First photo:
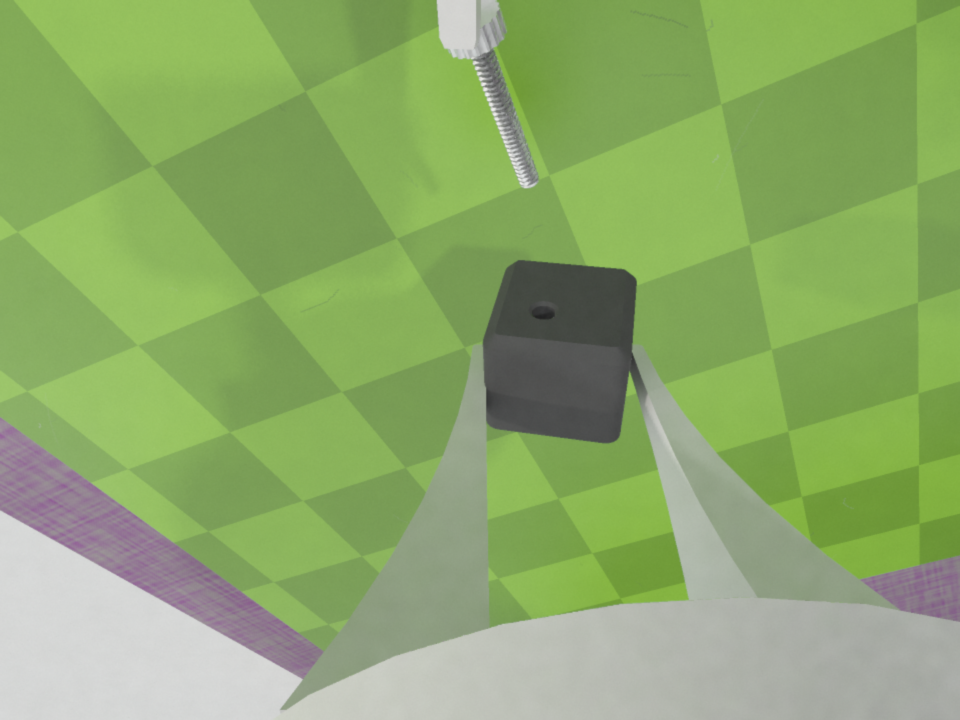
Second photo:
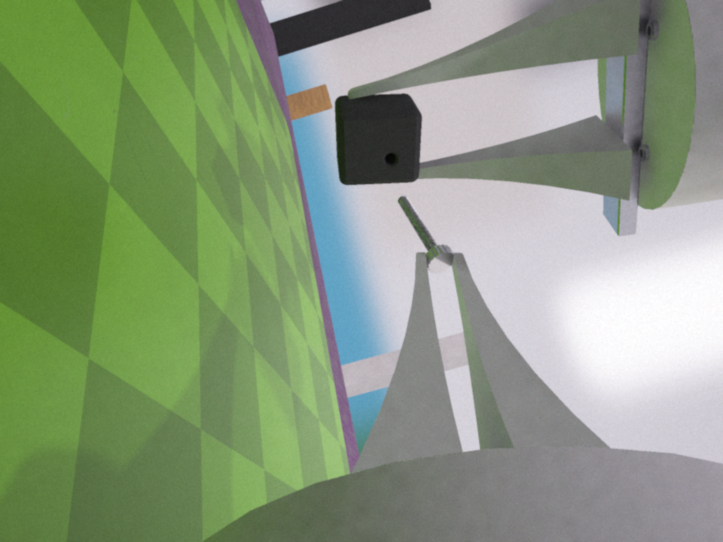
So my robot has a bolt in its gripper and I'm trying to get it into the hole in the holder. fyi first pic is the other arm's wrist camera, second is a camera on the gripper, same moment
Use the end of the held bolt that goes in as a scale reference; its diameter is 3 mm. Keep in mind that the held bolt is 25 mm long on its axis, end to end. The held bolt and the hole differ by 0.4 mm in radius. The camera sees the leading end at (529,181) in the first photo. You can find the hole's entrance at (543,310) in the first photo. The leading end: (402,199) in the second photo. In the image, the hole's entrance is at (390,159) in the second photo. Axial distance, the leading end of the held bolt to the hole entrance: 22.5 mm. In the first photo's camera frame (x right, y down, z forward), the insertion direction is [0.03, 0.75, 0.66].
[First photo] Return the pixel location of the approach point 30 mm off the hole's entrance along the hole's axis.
(549,129)
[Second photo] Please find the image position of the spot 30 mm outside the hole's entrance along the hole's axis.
(406,202)
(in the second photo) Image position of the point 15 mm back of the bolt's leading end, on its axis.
(425,236)
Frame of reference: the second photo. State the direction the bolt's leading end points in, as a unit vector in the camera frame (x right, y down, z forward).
[-0.34, -0.70, 0.63]
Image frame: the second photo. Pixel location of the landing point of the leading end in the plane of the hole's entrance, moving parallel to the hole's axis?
(391,167)
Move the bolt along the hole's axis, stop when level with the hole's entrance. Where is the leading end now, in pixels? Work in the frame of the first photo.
(527,309)
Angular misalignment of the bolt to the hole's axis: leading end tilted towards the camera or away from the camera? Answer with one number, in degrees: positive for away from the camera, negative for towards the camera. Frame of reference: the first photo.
13
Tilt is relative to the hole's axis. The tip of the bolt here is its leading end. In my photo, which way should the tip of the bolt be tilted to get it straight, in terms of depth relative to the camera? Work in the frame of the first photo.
Toward the camera
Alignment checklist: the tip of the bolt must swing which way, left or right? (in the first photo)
left
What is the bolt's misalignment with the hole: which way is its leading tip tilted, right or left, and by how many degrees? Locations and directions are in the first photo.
Right, 17 degrees
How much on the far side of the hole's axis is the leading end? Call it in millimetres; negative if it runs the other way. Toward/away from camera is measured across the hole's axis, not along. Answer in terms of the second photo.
2.5
